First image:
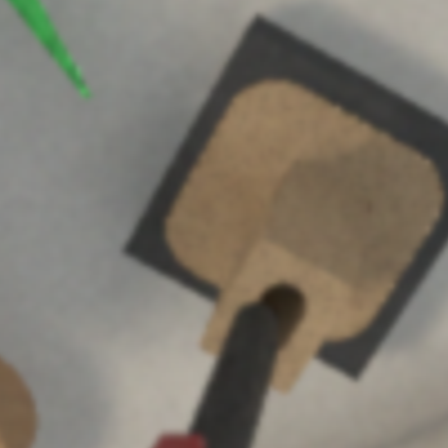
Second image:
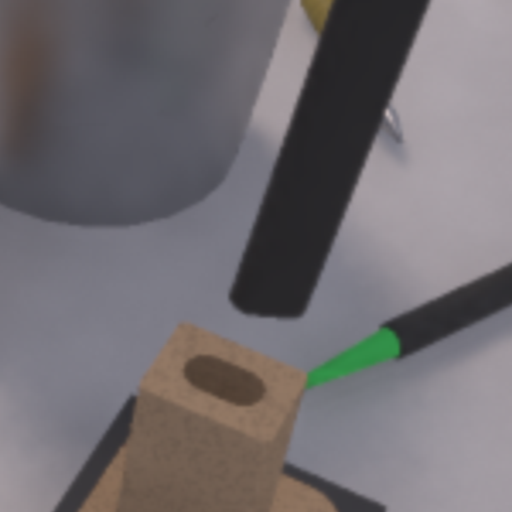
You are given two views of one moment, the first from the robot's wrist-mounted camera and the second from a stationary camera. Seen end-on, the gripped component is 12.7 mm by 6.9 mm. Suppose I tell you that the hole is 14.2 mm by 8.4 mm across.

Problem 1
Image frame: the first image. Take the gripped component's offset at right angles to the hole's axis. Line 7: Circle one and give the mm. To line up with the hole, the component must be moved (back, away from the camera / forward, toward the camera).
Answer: Back, away from the camera, 3.8 mm
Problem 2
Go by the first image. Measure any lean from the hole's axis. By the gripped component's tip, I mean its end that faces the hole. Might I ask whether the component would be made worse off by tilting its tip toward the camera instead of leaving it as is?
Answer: No
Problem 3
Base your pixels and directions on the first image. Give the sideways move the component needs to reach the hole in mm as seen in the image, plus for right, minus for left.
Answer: +1.9 mm
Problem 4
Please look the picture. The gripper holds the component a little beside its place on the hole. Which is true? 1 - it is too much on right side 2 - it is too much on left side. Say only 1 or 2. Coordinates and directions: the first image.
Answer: 2
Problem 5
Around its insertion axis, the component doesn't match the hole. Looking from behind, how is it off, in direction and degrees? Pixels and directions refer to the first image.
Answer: Counter-clockwise by 29°
